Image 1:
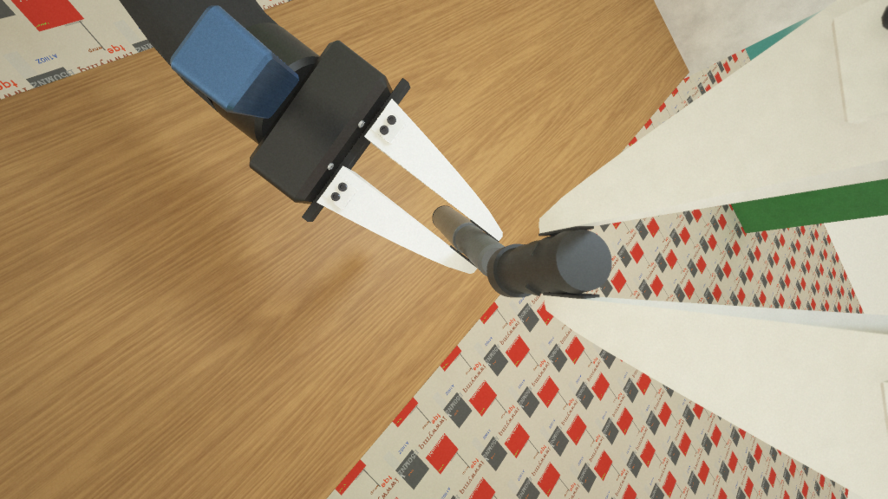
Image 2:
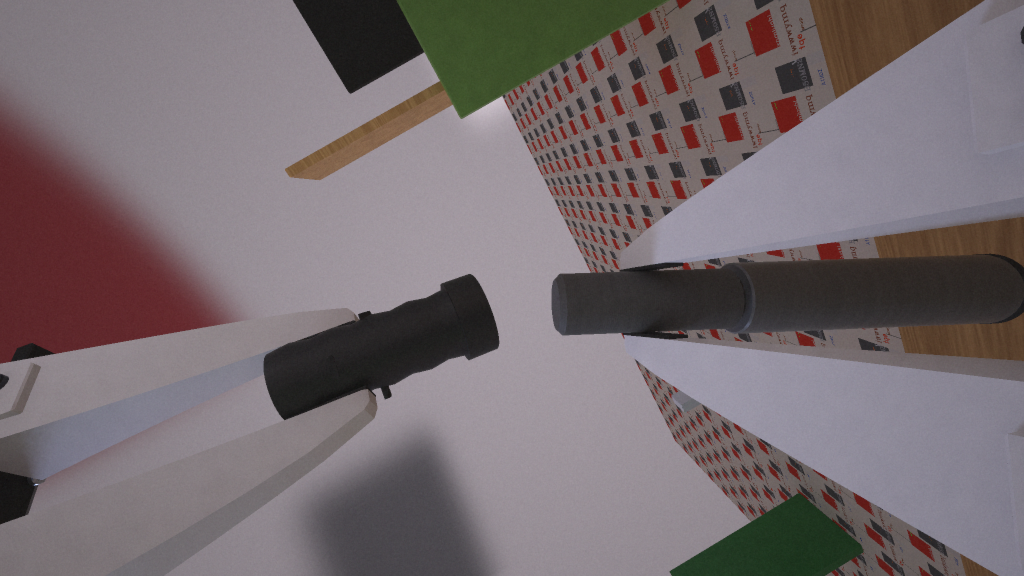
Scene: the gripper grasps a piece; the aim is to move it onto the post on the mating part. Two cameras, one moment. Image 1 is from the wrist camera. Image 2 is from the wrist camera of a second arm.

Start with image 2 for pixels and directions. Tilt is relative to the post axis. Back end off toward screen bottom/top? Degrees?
Toward screen bottom, 18°
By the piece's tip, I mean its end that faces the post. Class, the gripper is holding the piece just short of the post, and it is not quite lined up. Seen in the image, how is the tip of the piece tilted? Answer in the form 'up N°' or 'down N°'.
up 18°
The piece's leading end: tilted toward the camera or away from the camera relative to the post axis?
away
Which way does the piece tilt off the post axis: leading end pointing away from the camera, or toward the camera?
away
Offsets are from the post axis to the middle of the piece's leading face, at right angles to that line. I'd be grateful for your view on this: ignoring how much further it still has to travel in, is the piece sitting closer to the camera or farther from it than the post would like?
closer
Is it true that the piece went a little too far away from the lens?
No
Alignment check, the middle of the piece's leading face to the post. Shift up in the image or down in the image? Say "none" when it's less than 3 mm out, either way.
none
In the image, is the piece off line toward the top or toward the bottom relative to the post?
Toward the bottom
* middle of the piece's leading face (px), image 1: [510, 271]
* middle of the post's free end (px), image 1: [495, 261]
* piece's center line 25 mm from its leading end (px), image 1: [531, 268]
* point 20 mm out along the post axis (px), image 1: [507, 271]
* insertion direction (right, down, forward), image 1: [-0.18, -0.24, 0.95]
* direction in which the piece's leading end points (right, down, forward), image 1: [-0.19, 0.14, 0.97]
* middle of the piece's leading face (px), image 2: [483, 311]
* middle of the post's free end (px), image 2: [555, 304]
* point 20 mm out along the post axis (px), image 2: [499, 306]
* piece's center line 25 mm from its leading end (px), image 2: [413, 337]
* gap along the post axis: 25.7 mm
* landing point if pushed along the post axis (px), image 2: [556, 308]
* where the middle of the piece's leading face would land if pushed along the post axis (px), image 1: [495, 258]
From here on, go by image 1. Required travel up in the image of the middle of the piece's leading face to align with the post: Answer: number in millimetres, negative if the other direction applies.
-2.0
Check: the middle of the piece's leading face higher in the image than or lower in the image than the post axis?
higher
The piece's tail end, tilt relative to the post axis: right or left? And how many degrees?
1° right
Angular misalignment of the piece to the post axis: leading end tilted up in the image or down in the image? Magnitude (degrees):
22° down
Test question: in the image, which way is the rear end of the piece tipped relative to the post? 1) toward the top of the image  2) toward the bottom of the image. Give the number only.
1
